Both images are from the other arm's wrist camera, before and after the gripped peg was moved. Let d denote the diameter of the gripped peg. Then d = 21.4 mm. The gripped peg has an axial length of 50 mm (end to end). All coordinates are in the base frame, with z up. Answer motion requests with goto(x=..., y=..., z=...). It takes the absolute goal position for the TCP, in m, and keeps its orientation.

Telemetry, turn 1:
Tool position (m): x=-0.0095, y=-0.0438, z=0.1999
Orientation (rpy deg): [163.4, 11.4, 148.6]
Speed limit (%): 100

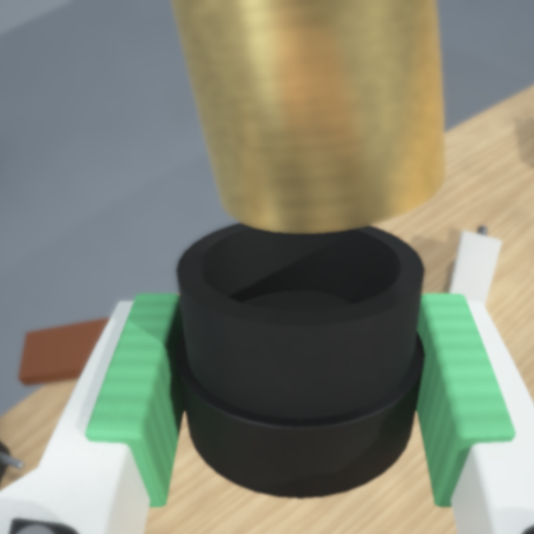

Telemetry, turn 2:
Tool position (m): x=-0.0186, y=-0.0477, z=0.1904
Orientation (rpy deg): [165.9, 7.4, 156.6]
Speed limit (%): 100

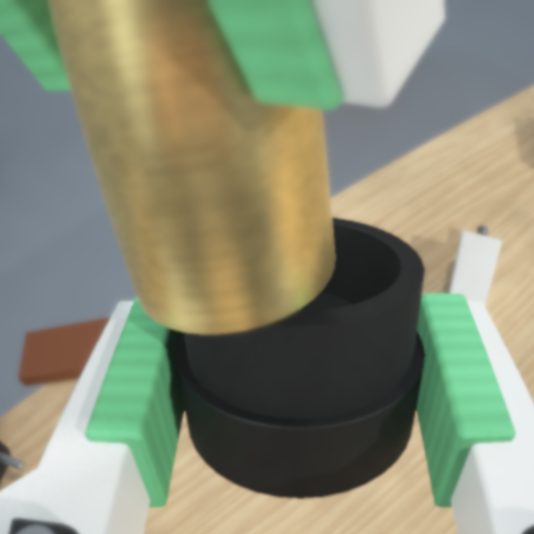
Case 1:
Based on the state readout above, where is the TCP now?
x=-0.0186, y=-0.0477, z=0.1904

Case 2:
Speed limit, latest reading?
100%
